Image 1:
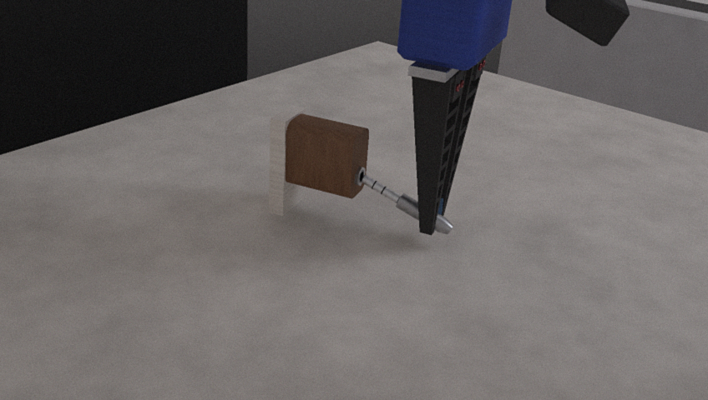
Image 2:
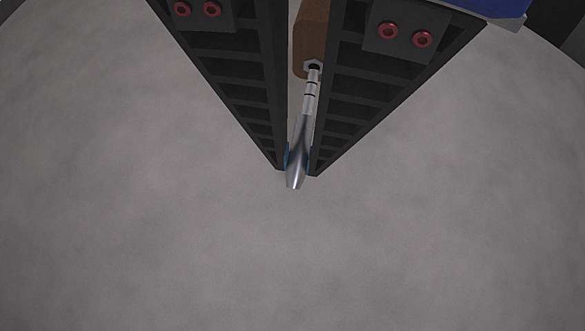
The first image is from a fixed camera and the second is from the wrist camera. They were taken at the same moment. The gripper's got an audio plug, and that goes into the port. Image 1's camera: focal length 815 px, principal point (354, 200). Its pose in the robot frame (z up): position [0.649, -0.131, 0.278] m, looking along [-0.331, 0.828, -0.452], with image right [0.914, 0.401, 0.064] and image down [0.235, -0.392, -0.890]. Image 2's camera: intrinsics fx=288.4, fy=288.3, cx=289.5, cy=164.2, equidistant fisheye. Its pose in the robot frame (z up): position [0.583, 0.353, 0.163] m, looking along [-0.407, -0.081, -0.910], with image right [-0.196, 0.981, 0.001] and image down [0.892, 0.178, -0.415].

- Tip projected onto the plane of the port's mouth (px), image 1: (361, 177)

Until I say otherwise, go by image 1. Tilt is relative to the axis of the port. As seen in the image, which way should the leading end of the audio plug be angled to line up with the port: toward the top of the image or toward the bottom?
bottom
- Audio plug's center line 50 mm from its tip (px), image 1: (424, 214)
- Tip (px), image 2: (314, 69)
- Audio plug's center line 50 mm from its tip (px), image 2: (299, 152)
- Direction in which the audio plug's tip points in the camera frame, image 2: [0.18, -0.98, 0.09]
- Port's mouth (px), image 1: (361, 176)
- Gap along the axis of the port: 0.9 mm
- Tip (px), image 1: (362, 177)
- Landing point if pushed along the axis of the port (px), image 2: (314, 68)
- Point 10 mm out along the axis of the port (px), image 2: (311, 79)
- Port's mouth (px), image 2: (314, 67)

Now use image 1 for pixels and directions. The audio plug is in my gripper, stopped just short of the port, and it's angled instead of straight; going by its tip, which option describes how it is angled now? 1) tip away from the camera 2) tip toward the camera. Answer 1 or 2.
2

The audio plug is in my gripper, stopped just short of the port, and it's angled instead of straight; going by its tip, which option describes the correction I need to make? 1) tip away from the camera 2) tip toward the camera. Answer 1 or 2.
1
